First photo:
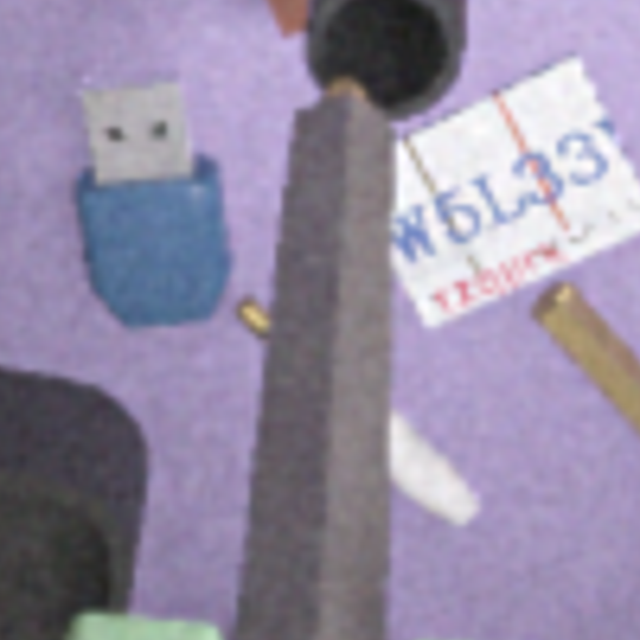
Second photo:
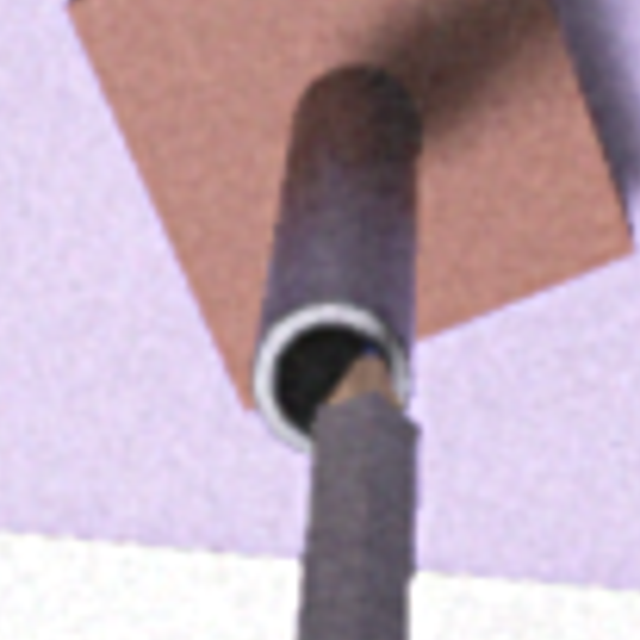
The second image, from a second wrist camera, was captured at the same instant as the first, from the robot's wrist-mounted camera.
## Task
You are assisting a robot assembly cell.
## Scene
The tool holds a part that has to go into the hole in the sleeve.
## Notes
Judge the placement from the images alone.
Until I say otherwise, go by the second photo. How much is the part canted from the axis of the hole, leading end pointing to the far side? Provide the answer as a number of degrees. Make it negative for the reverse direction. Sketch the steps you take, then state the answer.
Leading end at [371, 351]
30 mm back along its center line: [359, 511]
If it were straight, that would be at [363, 478]
The difference has a component of 33.7 px to the far side
At about 12.13 px/mm, that's 33.7 / 12.13 = 2.8 mm
Its rear end leans asin(2.8 / 30) = 5° that way, so its leading end points to the near side
Answer: -5
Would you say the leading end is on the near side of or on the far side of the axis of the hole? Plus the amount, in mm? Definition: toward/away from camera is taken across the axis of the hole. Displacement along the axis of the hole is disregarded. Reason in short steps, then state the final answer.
The second photo: leading end at [371, 351], hole at [332, 382]
The first photo: leading end at [345, 80], hole at [384, 48]
Let g be the gap along the axis, d the offset away from the second photo's camera, and s the offset to the right in the second photo
s ≈ 3.2 mm
In the second photo it looks -3.0 mm out along the axis: 0.33 g + 0.94 d - 0.02 s = -3.0
In the first photo it looks 2.9 mm out along the axis: 0.38 g - 0.92 d - 0.04 s = 2.9
Solving: g = 0.2 mm, d = -3.2 mm
Answer: 3.2 mm to the near side
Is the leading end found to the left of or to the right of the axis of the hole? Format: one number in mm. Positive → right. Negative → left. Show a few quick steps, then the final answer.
Leading end at [371, 351], hole at [332, 382]
Gap along the axis ≈ 0.2 mm
Pushed straight in, it lands at [371, 350]
Its miss has a component of 37.0 px right
Scale that way ≈ 11.4 px/mm
Offset = 37.0 / 11.4 = 3.2 mm
Answer: 3.2
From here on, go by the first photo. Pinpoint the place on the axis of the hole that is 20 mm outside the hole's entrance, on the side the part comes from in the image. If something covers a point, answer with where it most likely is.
[380, 142]
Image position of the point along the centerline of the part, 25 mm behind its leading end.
[338, 174]
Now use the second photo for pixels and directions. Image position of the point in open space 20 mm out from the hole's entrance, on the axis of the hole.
[324, 466]
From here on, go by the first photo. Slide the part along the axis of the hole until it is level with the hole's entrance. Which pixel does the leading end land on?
[345, 79]
